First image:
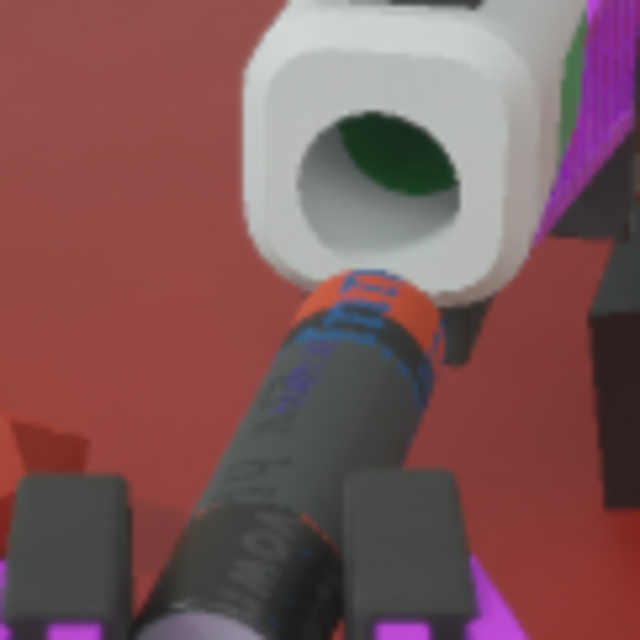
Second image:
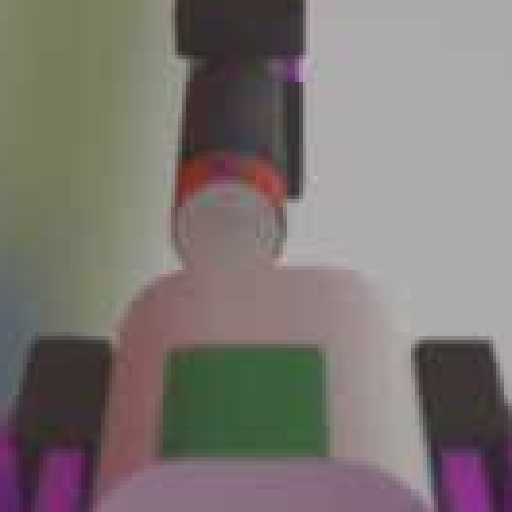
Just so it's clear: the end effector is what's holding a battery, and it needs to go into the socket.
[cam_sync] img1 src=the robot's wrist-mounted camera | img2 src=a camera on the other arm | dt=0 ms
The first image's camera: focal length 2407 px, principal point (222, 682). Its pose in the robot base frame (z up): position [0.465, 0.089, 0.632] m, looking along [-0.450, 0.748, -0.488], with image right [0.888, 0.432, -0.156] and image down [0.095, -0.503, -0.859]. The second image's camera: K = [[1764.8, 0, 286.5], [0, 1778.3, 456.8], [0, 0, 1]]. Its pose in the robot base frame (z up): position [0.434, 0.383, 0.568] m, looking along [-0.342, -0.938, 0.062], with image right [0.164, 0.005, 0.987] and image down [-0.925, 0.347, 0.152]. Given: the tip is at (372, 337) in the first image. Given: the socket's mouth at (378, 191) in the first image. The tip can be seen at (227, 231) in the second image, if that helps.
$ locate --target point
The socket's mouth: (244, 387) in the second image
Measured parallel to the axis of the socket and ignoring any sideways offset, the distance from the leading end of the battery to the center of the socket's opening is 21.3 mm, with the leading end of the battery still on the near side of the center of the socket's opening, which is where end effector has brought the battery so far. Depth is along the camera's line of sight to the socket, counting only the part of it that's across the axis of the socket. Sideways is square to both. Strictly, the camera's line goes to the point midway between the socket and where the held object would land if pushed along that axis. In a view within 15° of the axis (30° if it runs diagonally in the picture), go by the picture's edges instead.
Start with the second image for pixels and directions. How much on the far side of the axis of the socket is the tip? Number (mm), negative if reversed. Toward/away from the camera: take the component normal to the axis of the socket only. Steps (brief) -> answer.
The second image: tip at (227, 231), socket at (244, 387)
The first image: tip at (372, 337), socket at (378, 191)
Let g be the gap along the axis, d the offset away from the second image's camera, and s the offset to the right in the second image
s ≈ -1.8 mm
In the second image it looks 13.8 mm out along the axis: 0.49 g - 0.87 d - 0.01 s = 13.8
In the first image it looks 8.8 mm out along the axis: 0.42 g + 0.41 d - 0.81 s = 8.8
Solving: g = 21.3 mm, d = -3.9 mm
Answer: -3.9
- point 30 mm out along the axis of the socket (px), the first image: (287, 366)
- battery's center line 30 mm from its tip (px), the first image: (269, 557)
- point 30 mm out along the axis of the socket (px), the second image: (247, 231)
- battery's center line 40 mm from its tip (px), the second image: (234, 78)
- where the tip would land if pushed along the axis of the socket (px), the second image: (223, 343)
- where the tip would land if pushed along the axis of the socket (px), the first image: (428, 216)
